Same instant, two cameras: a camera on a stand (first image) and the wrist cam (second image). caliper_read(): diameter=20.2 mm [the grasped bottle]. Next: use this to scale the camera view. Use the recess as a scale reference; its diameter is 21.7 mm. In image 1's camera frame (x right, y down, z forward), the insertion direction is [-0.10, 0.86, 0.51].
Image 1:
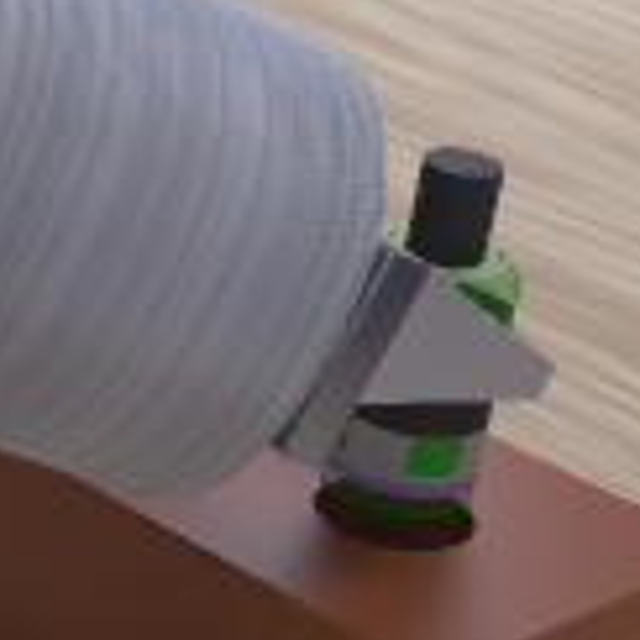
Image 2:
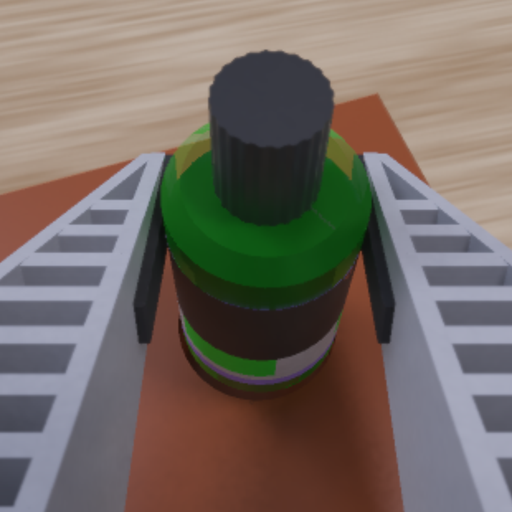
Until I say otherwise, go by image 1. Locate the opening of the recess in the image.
(394, 512)
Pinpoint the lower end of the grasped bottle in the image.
(392, 496)
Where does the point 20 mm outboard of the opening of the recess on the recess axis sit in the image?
(422, 373)
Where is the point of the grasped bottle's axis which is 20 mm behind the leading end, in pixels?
(422, 357)
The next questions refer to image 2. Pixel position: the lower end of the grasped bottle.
(259, 321)
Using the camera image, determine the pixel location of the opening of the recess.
(257, 321)
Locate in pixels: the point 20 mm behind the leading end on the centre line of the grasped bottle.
(263, 251)
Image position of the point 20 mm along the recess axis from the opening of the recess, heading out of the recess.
(256, 253)
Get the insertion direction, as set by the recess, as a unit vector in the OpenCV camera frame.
[0.00, 0.55, 0.83]
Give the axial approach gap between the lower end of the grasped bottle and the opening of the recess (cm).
0.26 cm
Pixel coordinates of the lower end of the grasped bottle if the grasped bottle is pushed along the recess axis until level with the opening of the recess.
(259, 328)
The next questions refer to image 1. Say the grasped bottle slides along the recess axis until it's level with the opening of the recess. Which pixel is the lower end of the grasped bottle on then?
(388, 514)
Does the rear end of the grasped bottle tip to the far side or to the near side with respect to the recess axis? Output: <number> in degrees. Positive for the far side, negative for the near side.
-1
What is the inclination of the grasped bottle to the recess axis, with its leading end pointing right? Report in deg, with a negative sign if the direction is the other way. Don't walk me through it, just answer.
-1
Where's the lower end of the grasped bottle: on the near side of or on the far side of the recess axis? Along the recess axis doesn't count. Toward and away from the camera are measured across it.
Near side
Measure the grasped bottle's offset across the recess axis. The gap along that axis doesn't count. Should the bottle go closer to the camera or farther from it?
Farther
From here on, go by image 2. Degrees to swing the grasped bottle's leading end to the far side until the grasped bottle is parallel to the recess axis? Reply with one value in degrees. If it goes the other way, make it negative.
0
